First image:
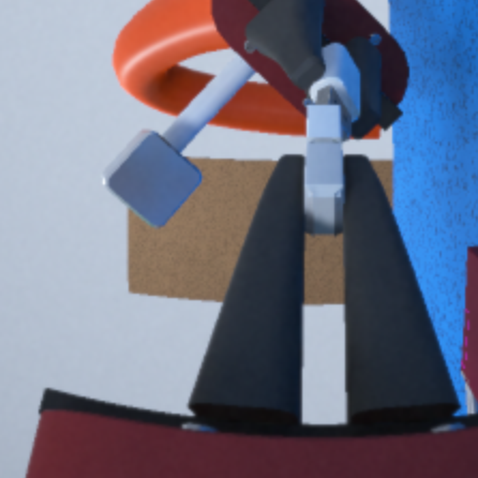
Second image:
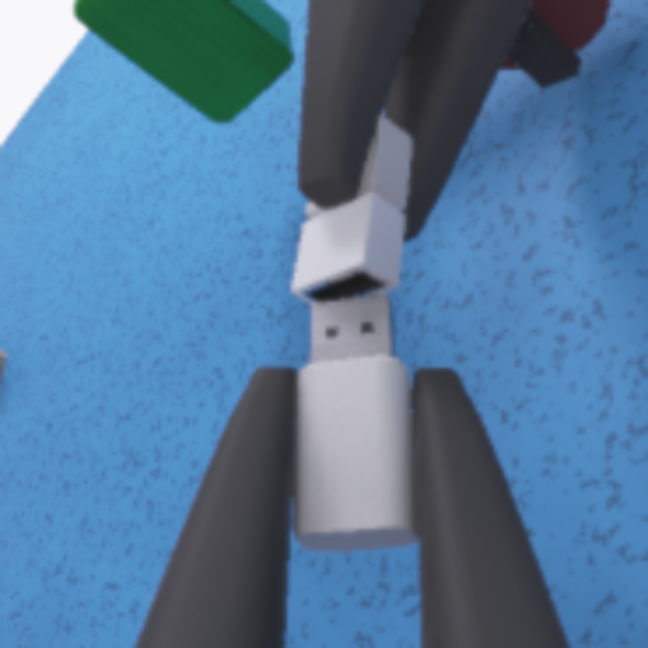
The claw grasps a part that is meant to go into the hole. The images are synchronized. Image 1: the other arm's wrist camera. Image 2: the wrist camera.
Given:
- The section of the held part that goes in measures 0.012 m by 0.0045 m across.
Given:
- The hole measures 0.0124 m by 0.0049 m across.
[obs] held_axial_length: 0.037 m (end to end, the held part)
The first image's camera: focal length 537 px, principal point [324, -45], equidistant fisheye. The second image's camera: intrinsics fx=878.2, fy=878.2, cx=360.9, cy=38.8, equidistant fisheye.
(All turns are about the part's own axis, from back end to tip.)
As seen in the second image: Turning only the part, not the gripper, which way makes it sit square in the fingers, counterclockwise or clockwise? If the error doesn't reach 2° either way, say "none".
clockwise

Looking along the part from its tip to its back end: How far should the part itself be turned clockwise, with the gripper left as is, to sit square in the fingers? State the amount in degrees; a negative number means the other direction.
-14

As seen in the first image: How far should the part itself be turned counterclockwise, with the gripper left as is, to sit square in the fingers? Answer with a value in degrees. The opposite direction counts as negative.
+14

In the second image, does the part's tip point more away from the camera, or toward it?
away

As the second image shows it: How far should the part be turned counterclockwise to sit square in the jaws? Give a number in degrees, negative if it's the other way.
-14
